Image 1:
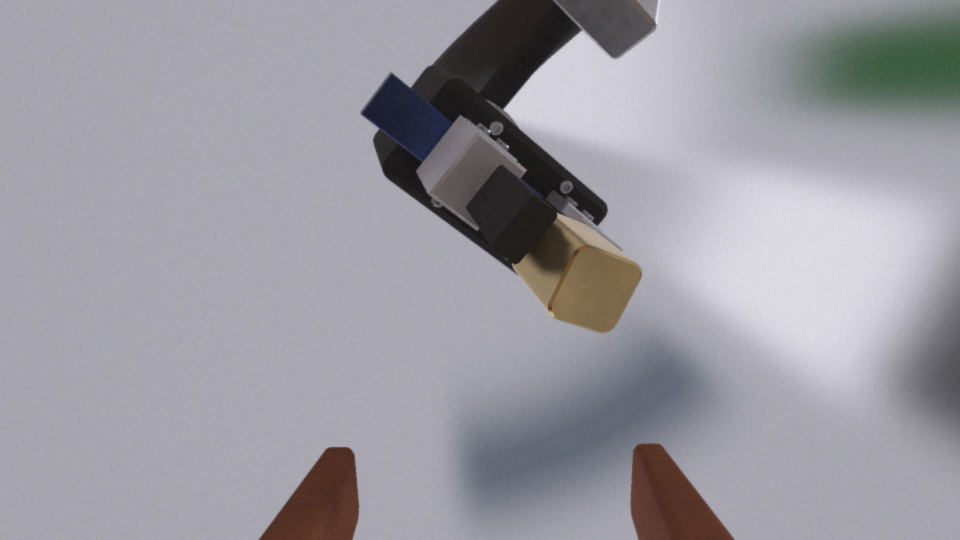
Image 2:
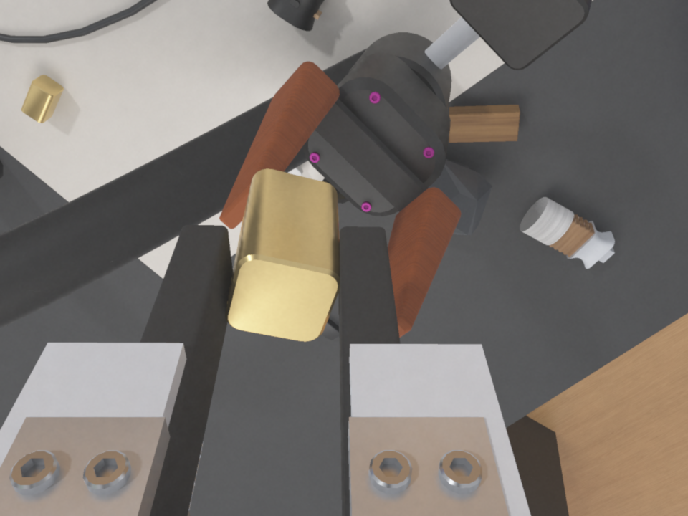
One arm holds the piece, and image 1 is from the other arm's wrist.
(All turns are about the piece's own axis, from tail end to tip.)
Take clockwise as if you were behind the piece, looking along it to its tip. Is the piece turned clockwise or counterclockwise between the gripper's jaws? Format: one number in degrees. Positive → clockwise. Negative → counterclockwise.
16

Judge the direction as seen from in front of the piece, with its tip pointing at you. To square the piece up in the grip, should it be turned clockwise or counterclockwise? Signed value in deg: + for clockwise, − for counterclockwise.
16

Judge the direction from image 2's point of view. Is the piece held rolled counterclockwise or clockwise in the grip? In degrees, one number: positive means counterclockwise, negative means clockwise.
-16

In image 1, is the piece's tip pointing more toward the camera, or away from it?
toward
